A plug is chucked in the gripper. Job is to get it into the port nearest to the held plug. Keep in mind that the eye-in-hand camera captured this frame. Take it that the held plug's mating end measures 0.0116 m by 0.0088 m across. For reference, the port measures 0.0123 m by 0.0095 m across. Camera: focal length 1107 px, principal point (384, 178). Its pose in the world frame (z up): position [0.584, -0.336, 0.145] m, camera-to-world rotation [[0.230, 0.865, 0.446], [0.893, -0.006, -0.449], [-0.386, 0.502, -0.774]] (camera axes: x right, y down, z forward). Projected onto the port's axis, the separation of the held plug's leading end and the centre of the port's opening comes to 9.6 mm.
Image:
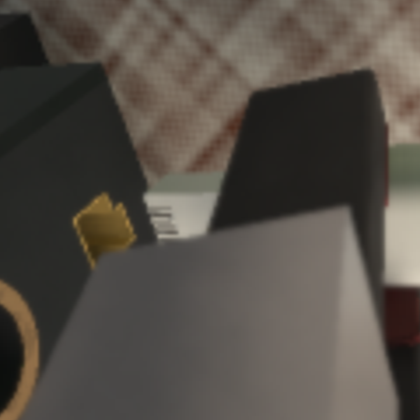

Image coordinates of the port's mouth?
(104, 242)
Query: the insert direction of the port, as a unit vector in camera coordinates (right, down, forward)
[-0.89, 0.01, 0.45]
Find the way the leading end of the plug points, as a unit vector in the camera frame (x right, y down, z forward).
[-0.91, 0.03, 0.41]
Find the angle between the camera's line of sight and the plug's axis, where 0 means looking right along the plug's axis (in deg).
55
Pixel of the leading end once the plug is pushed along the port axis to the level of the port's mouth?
(115, 218)
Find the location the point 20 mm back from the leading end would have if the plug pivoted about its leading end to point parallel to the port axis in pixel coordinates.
(280, 220)
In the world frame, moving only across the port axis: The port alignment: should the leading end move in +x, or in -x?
+x
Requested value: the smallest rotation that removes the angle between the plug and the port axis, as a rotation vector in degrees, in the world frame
[3, 0, 0]
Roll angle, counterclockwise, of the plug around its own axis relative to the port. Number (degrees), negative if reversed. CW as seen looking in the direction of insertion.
-3
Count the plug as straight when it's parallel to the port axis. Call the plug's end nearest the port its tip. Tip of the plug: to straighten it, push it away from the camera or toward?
Away
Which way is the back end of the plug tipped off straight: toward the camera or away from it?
The back end is tipped away from the camera.
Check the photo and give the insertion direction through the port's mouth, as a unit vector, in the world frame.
[0.00, -1.00, 0.00]
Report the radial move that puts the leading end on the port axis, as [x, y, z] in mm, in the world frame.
[1.8, 0.0, 3.8]
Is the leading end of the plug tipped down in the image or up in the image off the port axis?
down
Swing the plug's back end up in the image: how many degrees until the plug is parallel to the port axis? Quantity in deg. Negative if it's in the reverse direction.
-2
